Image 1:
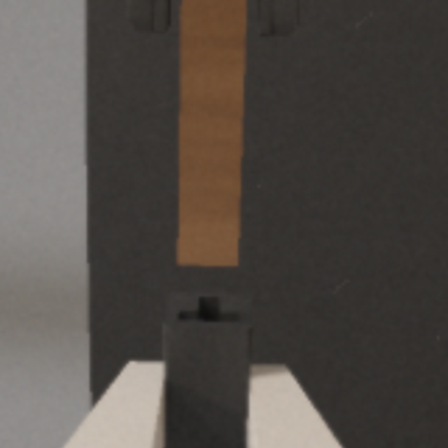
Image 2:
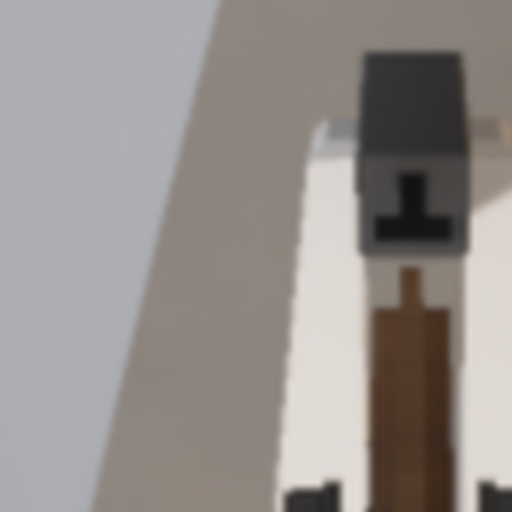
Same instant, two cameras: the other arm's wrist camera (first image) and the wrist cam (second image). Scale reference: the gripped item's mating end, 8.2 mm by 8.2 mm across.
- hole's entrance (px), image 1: (209, 309)
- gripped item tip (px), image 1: (208, 253)
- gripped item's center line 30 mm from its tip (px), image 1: (213, 45)
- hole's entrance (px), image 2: (413, 208)
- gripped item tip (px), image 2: (411, 298)
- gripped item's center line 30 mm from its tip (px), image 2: (410, 493)
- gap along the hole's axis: 10.7 mm
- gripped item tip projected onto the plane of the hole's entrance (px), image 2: (411, 246)
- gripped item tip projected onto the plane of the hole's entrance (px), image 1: (206, 322)
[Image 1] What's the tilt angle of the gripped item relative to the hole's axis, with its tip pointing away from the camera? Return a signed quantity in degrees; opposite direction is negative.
2.6
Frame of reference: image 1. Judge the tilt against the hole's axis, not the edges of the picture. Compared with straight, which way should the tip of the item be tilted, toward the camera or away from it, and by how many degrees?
Toward the camera, 2.6°
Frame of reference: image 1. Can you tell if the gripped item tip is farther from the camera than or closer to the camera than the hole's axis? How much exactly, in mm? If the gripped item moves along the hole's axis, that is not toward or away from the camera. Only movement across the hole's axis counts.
closer, 4.8 mm
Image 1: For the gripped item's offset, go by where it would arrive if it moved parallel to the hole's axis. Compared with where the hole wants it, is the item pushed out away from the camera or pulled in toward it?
Pulled in
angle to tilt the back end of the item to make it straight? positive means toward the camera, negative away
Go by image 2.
+2.6°
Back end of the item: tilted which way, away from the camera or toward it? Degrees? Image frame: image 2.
Away from the camera, 2.6°
